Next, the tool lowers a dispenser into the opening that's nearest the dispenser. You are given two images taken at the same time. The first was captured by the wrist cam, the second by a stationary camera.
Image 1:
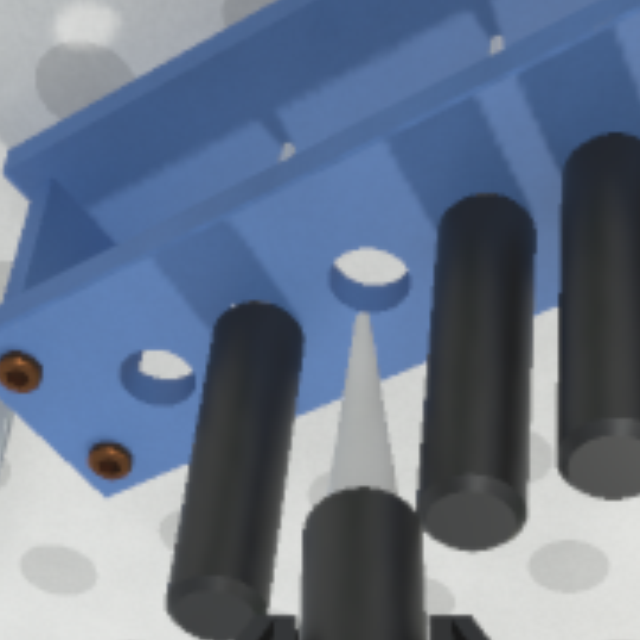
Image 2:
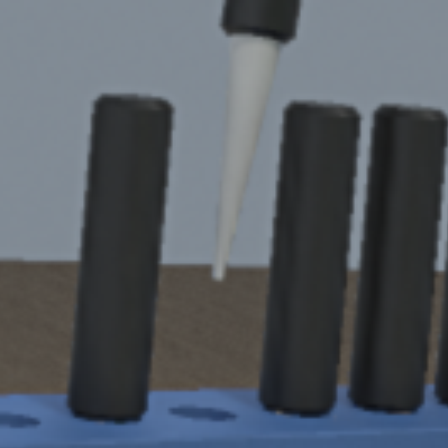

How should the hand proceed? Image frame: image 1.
Tilt the dispenser's tail end 3 degrees to the left and 10 degrees away from the viewer, pivoting on its tip. Move the dispenser 9.0 mm away from the viewer. Then guide it straight in.
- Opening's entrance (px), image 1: (369,281)
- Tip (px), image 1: (362,318)
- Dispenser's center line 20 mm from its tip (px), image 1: (362,449)
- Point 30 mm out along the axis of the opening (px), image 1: (345,502)
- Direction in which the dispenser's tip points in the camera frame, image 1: [0.00, -0.69, 0.72]
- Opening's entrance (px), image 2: (202,413)
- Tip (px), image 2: (217,278)
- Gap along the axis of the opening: 15.3 mm
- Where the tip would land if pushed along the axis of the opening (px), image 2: (206,400)
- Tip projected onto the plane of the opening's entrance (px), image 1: (374,210)
